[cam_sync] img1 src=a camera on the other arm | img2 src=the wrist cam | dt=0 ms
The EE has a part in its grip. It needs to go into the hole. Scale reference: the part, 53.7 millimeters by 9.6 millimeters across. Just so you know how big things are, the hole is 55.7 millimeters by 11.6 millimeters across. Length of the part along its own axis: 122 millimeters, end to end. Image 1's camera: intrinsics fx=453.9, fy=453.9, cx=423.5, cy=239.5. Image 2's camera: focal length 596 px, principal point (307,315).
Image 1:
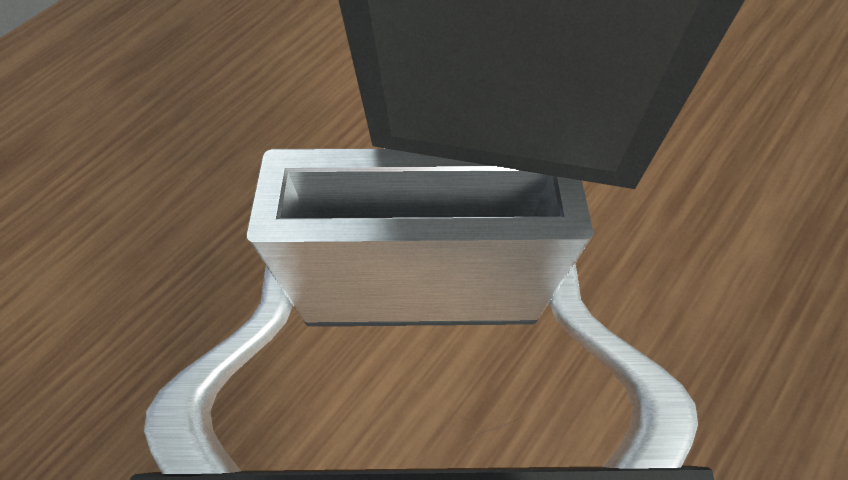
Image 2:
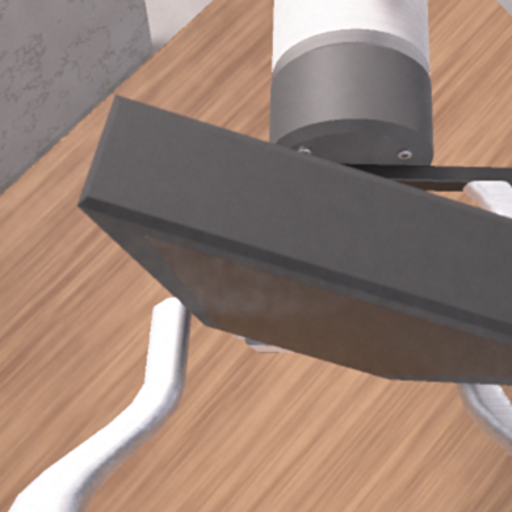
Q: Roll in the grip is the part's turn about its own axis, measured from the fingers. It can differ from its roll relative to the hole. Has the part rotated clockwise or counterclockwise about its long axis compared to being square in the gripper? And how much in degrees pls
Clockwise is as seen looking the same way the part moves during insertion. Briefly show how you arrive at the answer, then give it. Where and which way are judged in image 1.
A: Across its tip, its midline runs from (383,133) to (630,171)
Square in the fingers, that would run from (377,158) to (626,144)
So it's rolled about 16° clockwise
Answer: Clockwise, 16°
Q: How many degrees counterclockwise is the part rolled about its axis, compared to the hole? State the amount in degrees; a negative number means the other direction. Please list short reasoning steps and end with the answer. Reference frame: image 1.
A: Across its tip, its midline runs from (383,133) to (630,171)
Matched to the hole, that would run from (378,157) to (626,145)
So it's rolled about 15° clockwise
Answer: -15
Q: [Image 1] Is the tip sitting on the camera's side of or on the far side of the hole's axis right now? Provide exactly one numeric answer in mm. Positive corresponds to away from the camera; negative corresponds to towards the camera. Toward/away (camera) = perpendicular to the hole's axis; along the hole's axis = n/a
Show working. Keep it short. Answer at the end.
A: Tip at (500,151), hole at (420,191)
Gap along the axis ≈ 1.8 mm
Pushed straight in, it lands at (499,157)
Its miss has a component of 43.1 px away from the camera
Scale that way ≈ 3.81 px/mm
Offset = 43.1 / 3.81 = 11.3 mm
Answer: 11.3
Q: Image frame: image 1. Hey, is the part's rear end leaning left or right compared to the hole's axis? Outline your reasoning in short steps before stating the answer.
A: Tip at (500,151)
30 mm back along its center line: (518,21)
If it were straight, that would be at (530,21)
The difference has a component of 12.0 px left
At about 6.59 px/mm, that's 12.0 / 6.59 = 1.8 mm
Its rear end leans asin(1.8 / 30) = 3° that way, so its tip points right
Answer: Left
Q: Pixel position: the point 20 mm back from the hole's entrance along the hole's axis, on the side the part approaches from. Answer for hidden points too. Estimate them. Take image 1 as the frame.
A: (419,121)
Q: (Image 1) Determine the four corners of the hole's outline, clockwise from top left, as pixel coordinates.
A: (287,170), (552,168), (561,214), (279,216)
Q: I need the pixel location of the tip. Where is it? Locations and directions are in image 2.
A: (302,336)
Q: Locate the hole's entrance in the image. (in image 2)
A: (362,307)
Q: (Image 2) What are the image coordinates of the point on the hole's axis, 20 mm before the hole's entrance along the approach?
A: (371,298)
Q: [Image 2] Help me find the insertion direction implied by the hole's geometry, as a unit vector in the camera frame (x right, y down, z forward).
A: [-0.02, 0.10, 0.99]
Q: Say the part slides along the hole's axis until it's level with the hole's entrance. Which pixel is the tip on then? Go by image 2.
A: (302,337)
